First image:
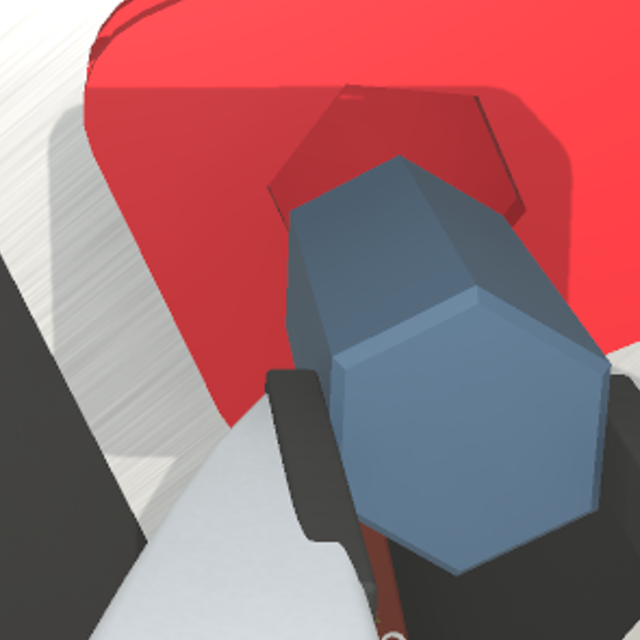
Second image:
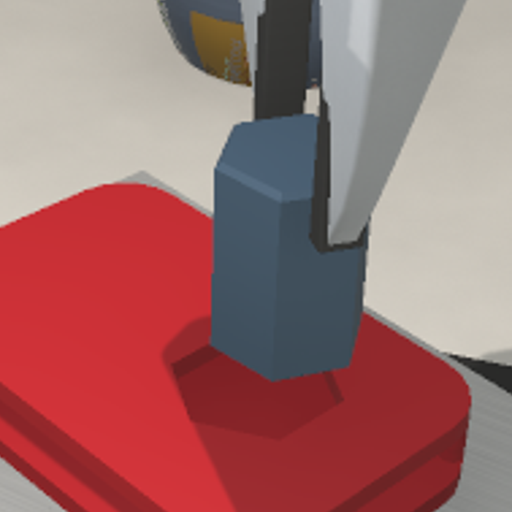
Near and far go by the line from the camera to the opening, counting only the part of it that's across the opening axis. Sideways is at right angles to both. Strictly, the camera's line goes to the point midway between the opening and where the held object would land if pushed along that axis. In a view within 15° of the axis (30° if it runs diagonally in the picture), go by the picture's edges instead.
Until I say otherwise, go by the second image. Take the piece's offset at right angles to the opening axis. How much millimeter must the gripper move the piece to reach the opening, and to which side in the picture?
5.1 mm to the left
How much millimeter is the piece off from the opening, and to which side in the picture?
5.1 mm to the right
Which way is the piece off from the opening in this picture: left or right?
right
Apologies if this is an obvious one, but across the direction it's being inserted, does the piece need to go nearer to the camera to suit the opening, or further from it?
further
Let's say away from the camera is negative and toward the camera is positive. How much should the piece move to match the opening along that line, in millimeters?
-1.0 mm
